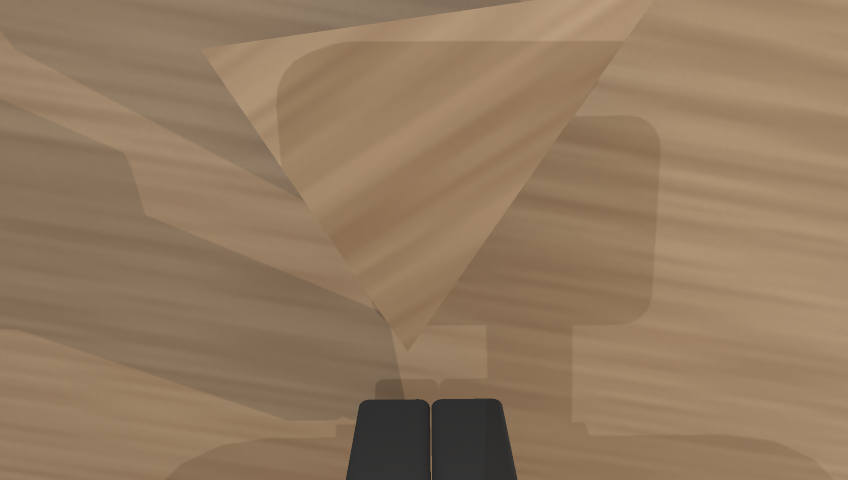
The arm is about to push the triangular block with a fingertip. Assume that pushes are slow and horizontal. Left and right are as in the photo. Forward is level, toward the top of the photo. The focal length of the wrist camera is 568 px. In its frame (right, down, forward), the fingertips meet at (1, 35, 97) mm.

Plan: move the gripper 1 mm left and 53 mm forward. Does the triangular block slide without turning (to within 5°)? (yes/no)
no
